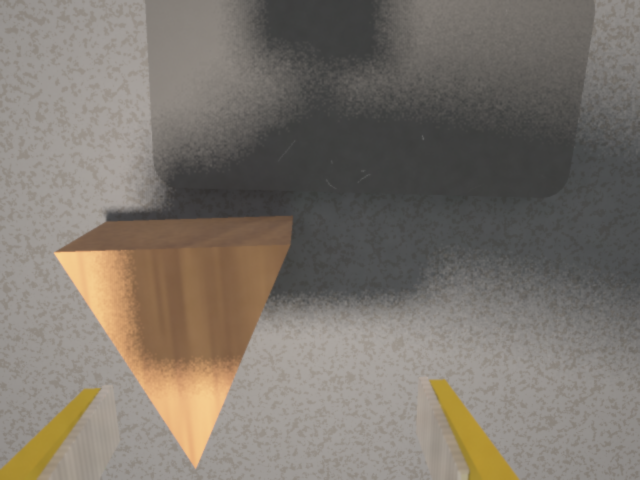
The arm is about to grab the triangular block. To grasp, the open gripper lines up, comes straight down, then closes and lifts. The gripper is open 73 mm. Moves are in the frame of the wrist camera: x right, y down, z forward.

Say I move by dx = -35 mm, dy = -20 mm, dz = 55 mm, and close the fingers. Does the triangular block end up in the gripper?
Yes.

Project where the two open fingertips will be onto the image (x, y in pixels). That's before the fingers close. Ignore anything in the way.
(79, 302) and (287, 298)
